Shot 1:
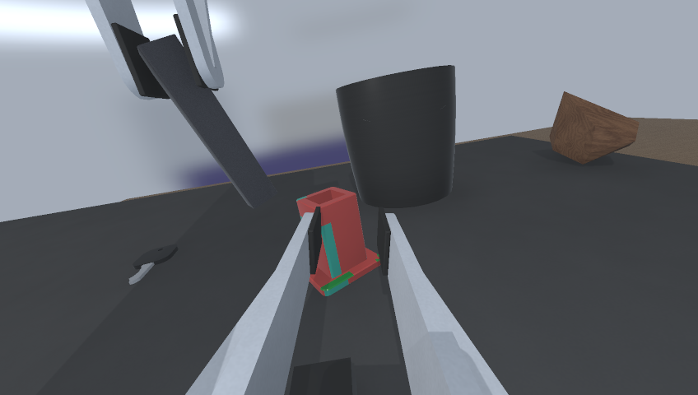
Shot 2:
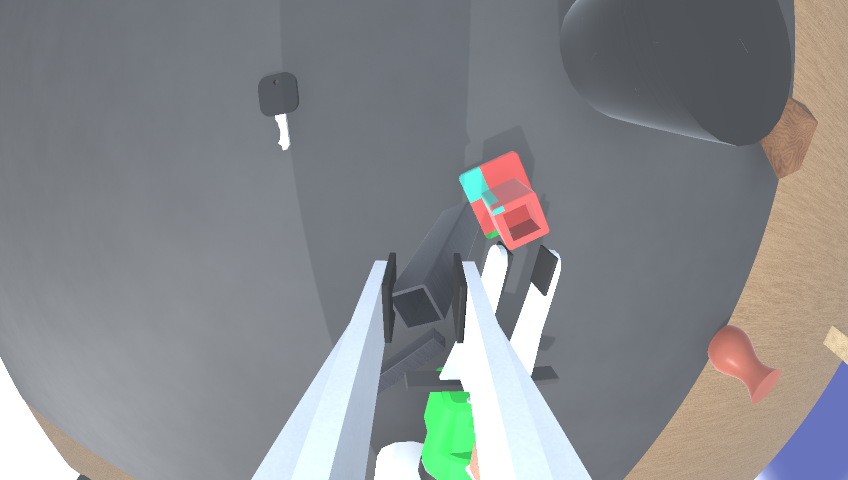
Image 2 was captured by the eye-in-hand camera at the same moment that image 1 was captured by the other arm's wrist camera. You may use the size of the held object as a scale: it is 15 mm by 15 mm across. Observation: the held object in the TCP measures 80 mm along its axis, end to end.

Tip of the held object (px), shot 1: [262, 198]
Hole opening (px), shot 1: [325, 196]
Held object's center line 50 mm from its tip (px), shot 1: [203, 112]
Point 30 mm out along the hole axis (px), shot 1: [313, 142]
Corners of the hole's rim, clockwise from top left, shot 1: [305, 198], [330, 189], [346, 194], [319, 204]
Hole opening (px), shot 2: [522, 221]
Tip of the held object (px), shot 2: [461, 218]
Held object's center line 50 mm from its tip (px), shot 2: [437, 264]
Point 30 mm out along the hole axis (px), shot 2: [538, 240]
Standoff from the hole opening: 0.0051 m
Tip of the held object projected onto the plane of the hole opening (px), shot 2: [460, 216]
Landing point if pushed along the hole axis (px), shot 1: [265, 207]

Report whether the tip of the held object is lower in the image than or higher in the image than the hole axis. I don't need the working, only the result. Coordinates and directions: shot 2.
Higher

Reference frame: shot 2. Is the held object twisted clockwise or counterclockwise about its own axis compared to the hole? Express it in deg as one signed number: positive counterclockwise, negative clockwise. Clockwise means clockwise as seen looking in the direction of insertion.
1

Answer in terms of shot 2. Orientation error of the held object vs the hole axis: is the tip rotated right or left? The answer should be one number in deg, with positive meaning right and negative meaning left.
16

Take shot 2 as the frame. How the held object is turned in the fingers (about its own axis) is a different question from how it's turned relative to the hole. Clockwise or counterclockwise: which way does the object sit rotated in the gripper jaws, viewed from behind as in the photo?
Counterclockwise

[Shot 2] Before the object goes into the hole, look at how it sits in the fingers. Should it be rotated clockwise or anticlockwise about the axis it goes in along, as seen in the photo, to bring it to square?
It should be rotated clockwise.

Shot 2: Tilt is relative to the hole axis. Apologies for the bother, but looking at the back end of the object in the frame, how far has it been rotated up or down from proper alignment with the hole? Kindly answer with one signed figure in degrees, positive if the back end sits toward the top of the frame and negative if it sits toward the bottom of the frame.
-5°

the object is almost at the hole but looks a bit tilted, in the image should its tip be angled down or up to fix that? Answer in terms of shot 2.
its tip should be angled down.

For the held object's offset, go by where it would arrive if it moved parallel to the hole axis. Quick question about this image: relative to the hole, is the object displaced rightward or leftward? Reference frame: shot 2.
It's displaced leftward.

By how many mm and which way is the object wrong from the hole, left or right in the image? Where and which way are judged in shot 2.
34.0 mm left

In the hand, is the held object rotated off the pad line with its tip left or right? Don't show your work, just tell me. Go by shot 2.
Right
